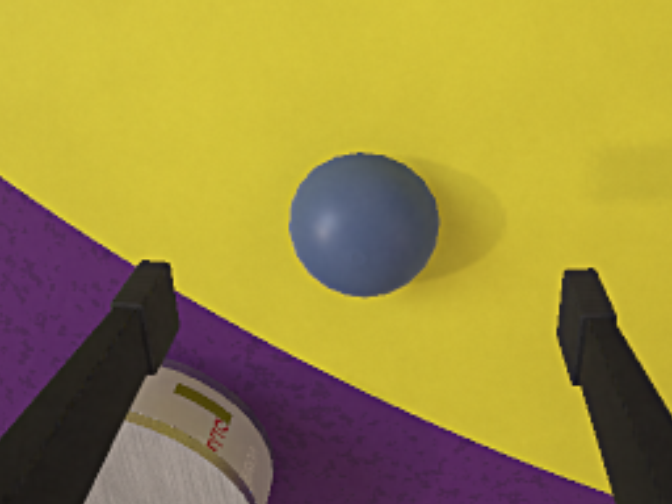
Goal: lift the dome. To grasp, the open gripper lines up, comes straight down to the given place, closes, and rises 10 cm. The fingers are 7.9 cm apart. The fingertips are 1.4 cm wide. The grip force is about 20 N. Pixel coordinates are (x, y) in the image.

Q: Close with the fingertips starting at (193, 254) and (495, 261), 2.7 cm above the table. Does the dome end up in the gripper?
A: No
